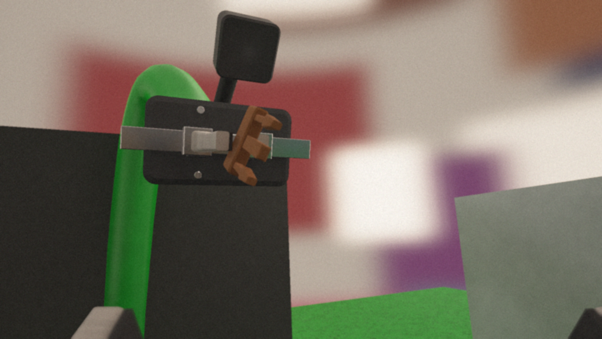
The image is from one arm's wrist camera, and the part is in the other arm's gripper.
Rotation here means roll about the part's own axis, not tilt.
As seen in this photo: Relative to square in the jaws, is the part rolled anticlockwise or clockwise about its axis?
clockwise
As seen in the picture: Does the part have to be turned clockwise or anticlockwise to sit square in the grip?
anticlockwise
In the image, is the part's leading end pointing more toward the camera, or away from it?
toward
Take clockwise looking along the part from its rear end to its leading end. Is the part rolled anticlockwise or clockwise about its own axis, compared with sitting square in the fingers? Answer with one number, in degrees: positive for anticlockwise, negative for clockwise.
19
